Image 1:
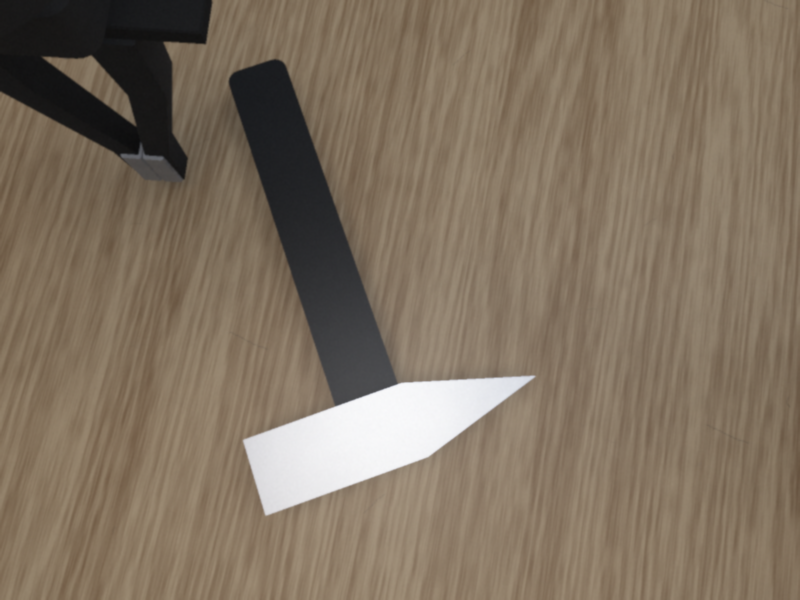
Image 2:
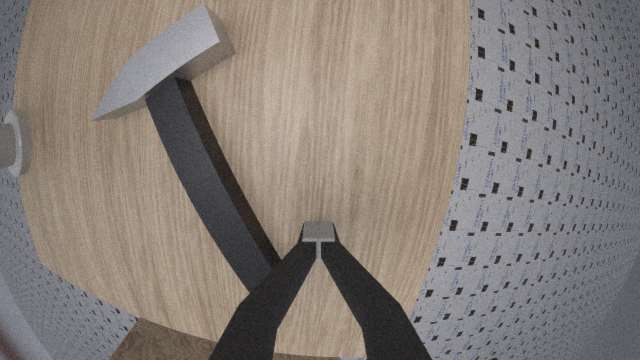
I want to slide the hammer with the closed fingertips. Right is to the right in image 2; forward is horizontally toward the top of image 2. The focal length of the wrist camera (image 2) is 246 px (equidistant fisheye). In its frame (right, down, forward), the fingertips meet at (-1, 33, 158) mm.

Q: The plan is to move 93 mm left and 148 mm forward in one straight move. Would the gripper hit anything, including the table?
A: Yes

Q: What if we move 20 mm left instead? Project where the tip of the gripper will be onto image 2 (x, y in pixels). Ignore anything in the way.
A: (288, 230)

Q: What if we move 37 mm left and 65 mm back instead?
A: (271, 302)
